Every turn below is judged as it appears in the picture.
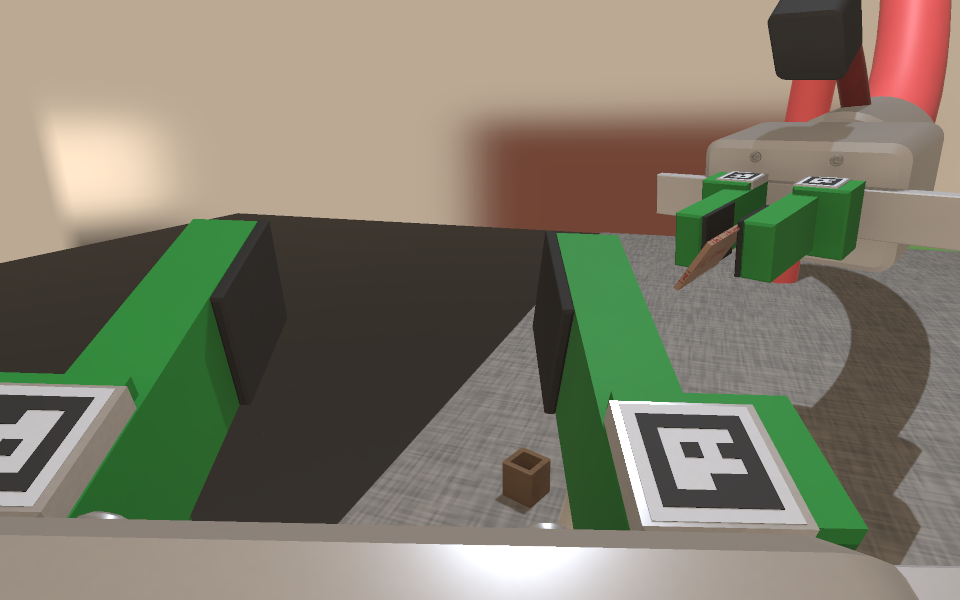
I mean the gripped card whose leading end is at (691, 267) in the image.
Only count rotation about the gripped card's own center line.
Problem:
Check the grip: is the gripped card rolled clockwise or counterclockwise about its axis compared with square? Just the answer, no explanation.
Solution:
clockwise
